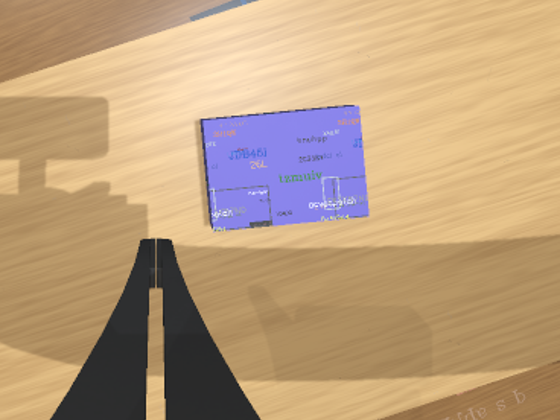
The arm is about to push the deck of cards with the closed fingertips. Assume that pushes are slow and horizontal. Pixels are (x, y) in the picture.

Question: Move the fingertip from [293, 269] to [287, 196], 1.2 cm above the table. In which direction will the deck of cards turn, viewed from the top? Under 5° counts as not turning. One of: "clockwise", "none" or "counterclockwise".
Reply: none
